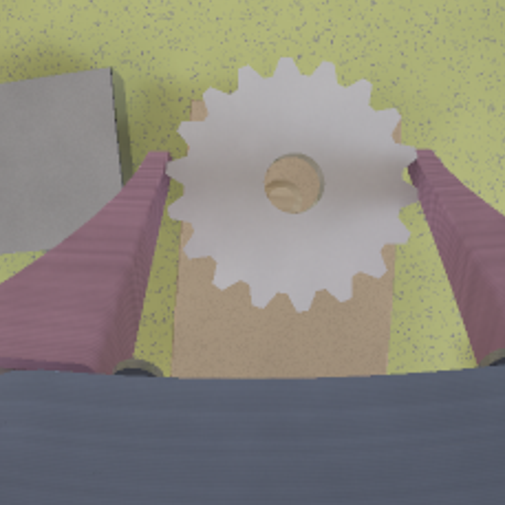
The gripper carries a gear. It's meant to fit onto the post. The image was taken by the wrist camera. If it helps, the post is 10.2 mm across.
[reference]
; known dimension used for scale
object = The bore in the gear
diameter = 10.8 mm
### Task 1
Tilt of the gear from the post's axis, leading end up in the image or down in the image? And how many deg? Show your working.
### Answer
Leading end at (291, 185)
10 mm back along its center line: (294, 182)
If it were straight, that would be at (293, 182)
The difference has a component of 1.0 px down in the image
At about 5.67 px/mm, that's 1.0 / 5.67 = 0.2 mm
Its tail end leans asin(0.2 / 10) = 1° that way, so its leading end points up in the image
Answer: Up, 1°
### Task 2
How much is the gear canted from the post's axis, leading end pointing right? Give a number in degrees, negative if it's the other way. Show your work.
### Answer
Leading end at (291, 185)
10 mm back along its center line: (294, 182)
If it were straight, that would be at (293, 182)
The difference has a component of 1.0 px right
At about 5.69 px/mm, that's 1.0 / 5.69 = 0.2 mm
Its tail end leans asin(0.2 / 10) = 1° that way, so its leading end points left
Answer: -1
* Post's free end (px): (281, 200)
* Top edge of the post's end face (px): (281, 187)
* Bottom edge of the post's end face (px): (281, 213)
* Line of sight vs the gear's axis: 4°
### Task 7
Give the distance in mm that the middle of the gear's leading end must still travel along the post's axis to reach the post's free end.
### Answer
Can't tell exactly when looking along the axis: probably 17 to 34 mm. A side view would help.
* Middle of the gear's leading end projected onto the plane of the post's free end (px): (285, 193)
